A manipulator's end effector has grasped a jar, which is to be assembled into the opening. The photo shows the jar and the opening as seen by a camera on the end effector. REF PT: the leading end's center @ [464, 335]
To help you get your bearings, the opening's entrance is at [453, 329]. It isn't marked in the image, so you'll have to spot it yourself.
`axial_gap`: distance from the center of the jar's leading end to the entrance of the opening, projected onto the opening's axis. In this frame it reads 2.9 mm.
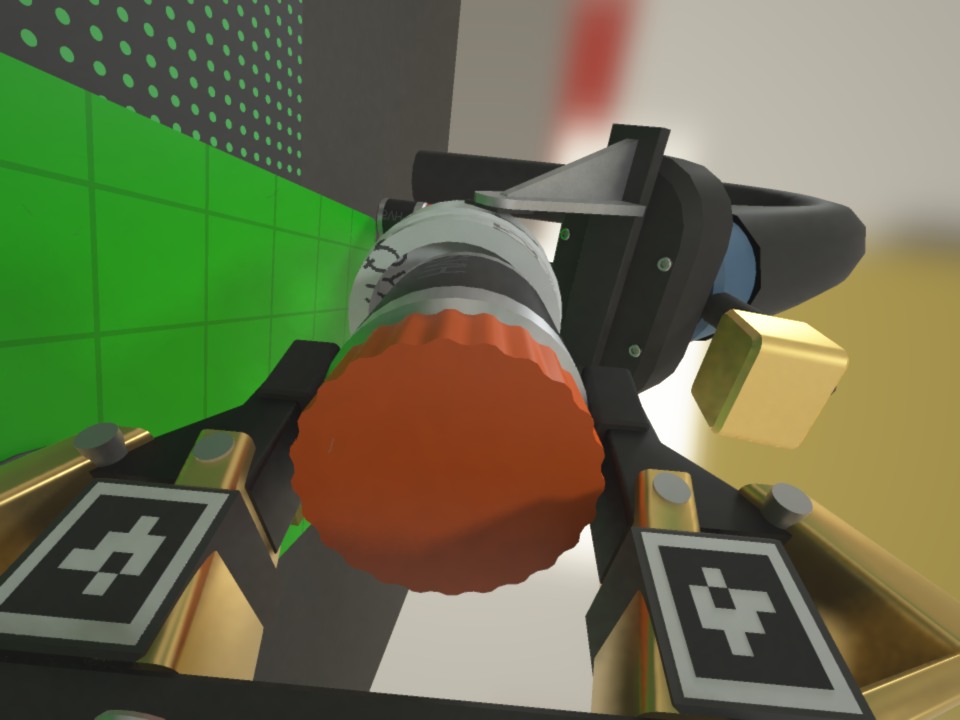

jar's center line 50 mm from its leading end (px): [452, 444]
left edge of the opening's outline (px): [368, 309]
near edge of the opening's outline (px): [472, 244]
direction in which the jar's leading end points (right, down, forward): [0.00, -0.39, 0.92]
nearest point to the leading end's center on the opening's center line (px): [452, 333]
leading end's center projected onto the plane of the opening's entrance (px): [465, 331]
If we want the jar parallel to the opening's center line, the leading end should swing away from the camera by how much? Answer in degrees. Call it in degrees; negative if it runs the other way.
-4.2
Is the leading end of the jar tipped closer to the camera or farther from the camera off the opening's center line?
farther
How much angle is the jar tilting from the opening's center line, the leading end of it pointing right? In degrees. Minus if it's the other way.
-1.5
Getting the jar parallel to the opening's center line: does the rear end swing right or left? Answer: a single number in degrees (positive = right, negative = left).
-1.5
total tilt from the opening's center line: 4.4°
